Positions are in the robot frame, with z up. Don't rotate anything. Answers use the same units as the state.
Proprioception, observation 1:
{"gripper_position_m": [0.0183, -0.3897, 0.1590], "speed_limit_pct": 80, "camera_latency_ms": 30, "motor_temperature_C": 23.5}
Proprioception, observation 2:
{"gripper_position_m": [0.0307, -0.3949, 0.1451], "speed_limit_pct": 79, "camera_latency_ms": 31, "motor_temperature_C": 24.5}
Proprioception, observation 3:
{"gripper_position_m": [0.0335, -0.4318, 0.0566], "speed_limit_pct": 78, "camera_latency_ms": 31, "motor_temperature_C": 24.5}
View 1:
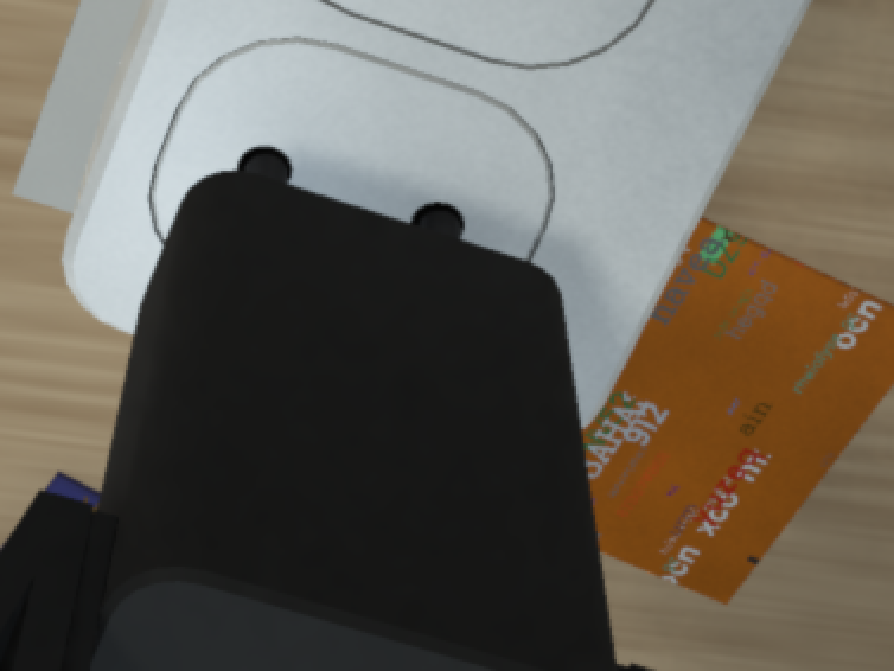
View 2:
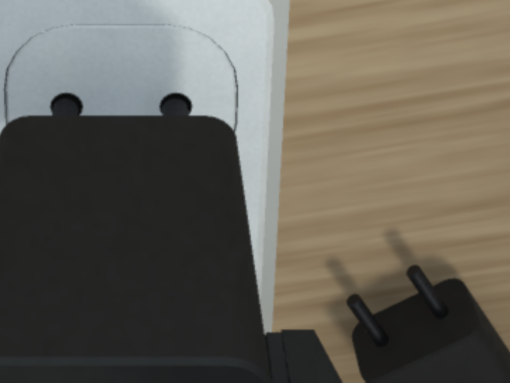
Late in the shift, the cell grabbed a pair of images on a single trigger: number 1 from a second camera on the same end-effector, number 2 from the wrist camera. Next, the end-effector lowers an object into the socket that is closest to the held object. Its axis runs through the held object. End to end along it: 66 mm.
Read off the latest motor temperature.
24.5 C
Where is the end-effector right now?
[0.0335, -0.4318, 0.0566]
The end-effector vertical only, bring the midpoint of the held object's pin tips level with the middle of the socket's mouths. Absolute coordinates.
[0.0335, -0.4318, 0.0564]
